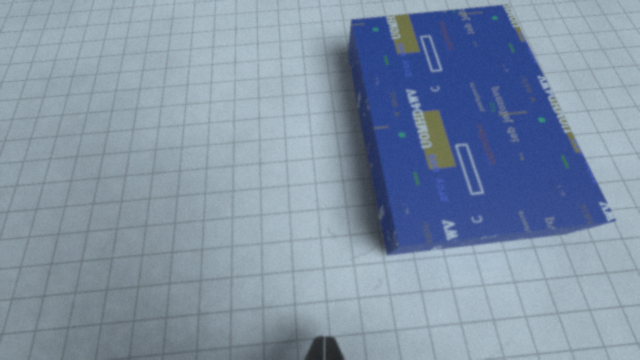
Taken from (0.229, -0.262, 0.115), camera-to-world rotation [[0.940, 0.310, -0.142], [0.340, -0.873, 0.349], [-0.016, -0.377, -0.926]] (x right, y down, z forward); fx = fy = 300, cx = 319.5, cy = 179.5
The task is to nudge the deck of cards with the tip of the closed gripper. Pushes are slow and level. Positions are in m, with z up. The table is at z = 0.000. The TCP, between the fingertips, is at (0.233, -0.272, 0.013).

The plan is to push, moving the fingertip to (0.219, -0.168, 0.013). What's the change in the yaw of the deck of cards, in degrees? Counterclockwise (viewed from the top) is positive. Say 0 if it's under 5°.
-10

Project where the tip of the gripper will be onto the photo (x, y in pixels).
(374, 69)

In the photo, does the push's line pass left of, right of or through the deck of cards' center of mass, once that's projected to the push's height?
Left of it
